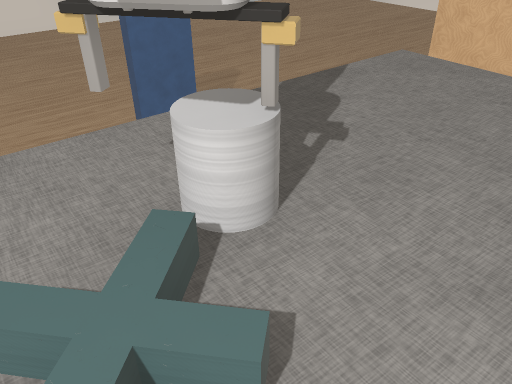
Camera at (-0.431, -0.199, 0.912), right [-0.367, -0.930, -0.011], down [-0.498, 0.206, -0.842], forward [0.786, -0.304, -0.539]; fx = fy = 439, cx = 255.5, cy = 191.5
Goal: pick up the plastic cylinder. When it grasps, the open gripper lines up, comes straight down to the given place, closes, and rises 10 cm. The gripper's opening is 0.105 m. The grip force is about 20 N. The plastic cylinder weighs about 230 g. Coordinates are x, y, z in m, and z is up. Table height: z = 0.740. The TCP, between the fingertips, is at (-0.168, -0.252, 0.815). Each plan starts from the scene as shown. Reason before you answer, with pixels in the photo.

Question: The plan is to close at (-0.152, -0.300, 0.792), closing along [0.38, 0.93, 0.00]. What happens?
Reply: Open fingertips: (172, 109) and (318, 108)
Their height above the table: 0.052 m
Way in: clear.
Between the pads: nothing. They close 0.003 m to the side of it.
Answer: The fingers miss it, and close on air.

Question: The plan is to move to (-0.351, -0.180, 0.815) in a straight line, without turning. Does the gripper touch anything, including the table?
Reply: Path of the gripper's tip: (181, 95) to (70, 373)
Height above the table: 0.075 m to 0.075 m
Nothing is in the way.
Answer: No.
